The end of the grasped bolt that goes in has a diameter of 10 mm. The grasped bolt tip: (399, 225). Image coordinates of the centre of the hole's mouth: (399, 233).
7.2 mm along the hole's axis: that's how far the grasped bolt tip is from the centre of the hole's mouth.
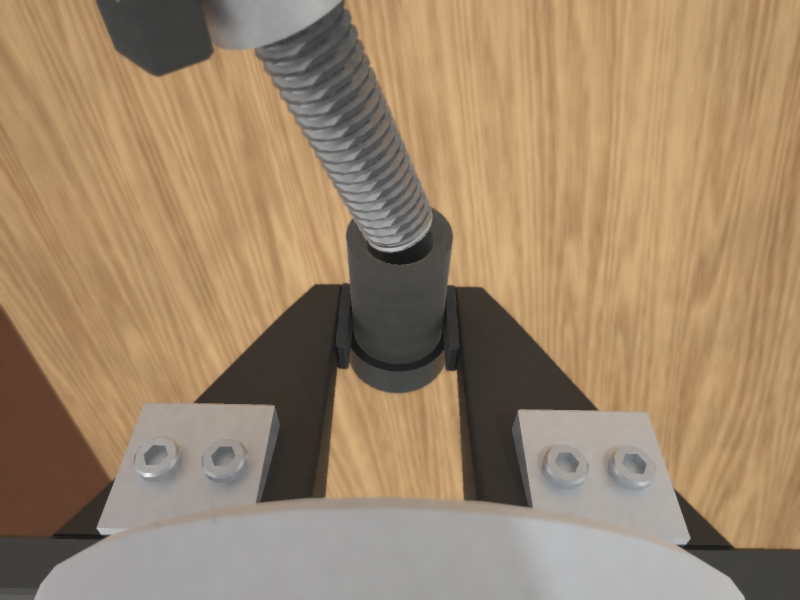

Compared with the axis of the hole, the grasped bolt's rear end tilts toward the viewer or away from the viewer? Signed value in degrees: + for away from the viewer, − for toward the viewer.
-6
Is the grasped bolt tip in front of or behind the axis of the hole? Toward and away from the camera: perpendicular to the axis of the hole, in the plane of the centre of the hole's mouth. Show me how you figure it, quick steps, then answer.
Leading end at (399, 225), hole at (399, 233)
Gap along the axis ≈ 7.2 mm
Pushed straight in, it lands at (398, 262)
Its miss has a component of 28.4 px toward the viewer
Scale that way ≈ 4.69 px/mm
Offset = 28.4 / 4.69 = 6.1 mm
Final answer: In front
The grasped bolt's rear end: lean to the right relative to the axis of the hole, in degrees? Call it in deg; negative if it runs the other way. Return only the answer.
-20
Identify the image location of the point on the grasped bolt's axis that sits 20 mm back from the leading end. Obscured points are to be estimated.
(338, 105)
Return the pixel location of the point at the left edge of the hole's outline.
(365, 233)
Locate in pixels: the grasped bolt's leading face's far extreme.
(398, 200)
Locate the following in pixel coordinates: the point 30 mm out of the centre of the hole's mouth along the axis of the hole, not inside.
(403, 35)
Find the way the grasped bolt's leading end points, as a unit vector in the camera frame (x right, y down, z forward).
[0.32, 0.54, 0.78]
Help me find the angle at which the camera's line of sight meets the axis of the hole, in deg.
47 deg
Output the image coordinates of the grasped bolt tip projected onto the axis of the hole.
(400, 196)
